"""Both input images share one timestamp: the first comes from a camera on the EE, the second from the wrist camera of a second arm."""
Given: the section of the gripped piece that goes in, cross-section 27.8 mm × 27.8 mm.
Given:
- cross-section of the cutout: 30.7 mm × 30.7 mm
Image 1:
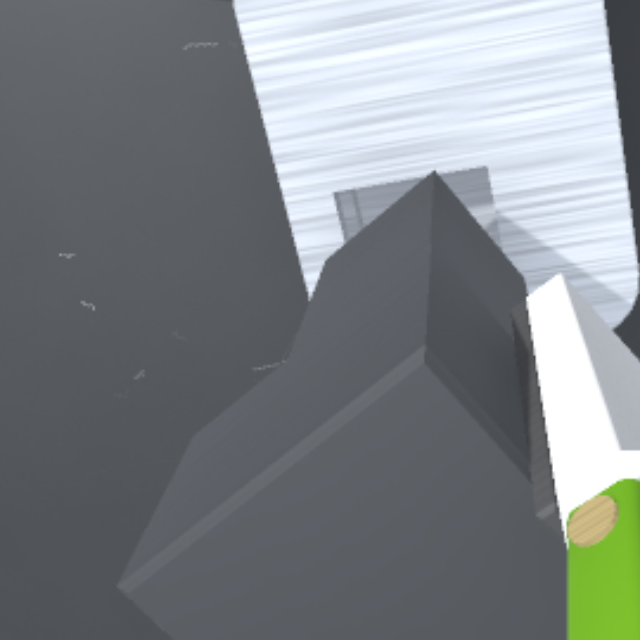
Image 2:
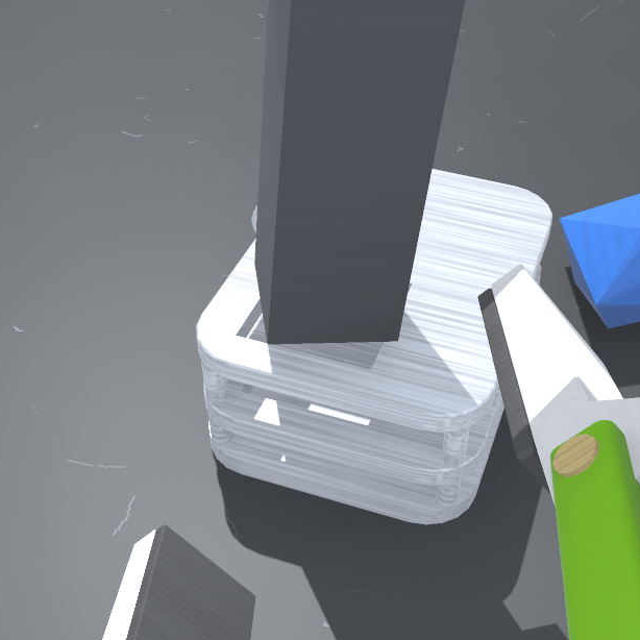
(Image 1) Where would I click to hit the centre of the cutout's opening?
(425, 253)
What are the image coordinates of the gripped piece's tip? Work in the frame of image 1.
(425, 269)
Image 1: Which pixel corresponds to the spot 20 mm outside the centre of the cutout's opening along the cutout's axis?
(415, 288)
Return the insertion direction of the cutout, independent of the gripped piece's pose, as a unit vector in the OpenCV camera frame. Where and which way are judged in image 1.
[0.07, -0.43, 0.90]
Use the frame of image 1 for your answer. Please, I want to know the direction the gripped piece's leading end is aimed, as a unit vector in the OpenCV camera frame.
[0.00, -0.37, 0.93]
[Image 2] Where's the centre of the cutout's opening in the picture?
(327, 308)
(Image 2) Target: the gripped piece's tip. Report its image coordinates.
(324, 300)
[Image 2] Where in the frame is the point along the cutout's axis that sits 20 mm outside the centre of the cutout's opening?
(327, 235)
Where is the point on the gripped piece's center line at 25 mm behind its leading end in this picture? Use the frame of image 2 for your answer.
(335, 203)
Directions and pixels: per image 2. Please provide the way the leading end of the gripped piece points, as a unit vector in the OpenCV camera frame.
[-0.13, 0.71, 0.69]
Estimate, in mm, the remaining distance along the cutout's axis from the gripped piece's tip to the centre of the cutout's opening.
3.7 mm
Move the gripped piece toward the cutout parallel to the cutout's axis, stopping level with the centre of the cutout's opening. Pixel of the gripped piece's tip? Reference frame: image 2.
(324, 313)
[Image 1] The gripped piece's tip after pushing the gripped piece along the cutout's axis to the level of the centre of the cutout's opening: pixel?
(427, 262)
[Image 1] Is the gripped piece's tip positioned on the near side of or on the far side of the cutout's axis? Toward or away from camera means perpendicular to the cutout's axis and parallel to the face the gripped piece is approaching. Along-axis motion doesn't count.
far side
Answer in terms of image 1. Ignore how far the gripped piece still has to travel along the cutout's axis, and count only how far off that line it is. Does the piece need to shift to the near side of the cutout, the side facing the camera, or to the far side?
near
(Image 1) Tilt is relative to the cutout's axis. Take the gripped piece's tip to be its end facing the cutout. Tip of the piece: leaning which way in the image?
Left
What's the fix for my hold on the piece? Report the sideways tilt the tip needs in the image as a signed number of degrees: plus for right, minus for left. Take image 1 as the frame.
3°
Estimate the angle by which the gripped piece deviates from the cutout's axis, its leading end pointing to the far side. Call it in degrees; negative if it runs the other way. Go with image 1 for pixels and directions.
+5
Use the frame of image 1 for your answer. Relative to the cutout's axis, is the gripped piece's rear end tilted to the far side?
no
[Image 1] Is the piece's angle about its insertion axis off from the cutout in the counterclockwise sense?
Yes.
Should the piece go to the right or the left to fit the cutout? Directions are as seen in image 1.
It should go to the left.
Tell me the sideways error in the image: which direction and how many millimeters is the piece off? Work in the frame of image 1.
Right, 0.9 mm
